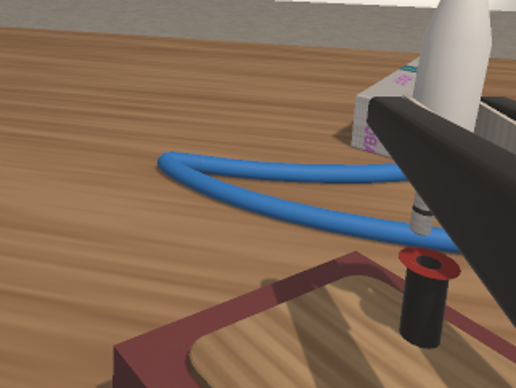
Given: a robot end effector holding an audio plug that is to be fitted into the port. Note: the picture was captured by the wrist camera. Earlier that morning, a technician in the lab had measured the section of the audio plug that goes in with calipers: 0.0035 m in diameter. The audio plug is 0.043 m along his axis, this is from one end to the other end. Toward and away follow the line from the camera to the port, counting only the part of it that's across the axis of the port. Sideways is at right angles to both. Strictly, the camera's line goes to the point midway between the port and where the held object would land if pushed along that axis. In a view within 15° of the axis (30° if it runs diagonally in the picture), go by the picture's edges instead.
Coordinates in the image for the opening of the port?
(428, 262)
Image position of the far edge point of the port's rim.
(429, 256)
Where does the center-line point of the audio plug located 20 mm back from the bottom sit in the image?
(439, 129)
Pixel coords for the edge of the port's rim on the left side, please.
(415, 259)
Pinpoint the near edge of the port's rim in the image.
(428, 268)
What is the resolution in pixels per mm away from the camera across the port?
2.8
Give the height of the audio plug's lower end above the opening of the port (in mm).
4.8
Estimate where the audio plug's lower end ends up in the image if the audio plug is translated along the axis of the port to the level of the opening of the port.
(416, 255)
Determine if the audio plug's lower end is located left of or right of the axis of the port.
Left
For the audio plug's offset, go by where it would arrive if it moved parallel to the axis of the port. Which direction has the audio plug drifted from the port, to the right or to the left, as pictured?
It has drifted to the left.
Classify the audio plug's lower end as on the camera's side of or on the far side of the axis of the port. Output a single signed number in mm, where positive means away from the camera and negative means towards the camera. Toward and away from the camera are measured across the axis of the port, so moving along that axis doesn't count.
1.2
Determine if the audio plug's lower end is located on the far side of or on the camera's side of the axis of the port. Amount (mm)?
1.2 mm to the far side
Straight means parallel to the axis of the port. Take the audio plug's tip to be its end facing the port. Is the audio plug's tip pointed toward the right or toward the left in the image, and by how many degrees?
Toward the left, 3°
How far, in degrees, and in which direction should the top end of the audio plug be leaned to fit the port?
3° to the left
